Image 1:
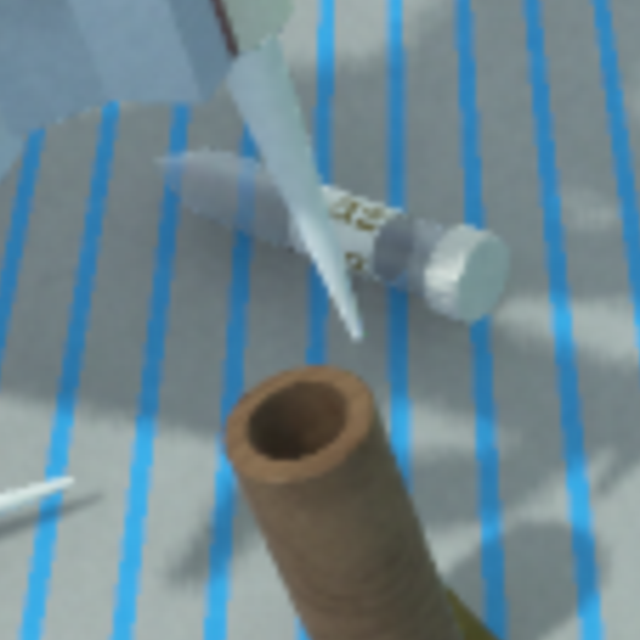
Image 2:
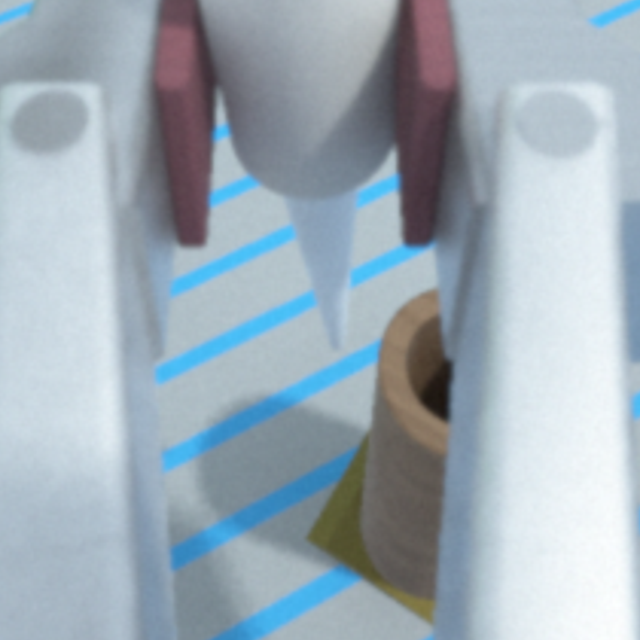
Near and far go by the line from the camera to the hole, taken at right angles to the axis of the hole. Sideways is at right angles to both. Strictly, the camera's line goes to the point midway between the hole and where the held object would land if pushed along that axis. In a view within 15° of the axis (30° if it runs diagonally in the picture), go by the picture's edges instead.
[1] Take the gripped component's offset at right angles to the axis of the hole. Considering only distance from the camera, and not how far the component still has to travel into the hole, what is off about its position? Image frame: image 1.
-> It is too far from the camera

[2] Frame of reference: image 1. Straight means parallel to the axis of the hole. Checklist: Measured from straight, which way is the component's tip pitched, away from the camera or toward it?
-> The tip is pitched 5° toward the camera.

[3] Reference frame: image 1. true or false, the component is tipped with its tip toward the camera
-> true

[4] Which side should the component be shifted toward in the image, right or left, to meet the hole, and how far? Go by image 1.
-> Left, 11 mm
